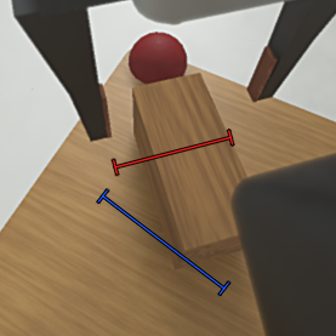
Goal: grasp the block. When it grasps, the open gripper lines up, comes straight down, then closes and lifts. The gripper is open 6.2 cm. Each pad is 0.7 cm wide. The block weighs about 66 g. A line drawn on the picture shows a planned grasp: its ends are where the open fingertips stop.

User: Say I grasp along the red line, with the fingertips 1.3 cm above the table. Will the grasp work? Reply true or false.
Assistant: true
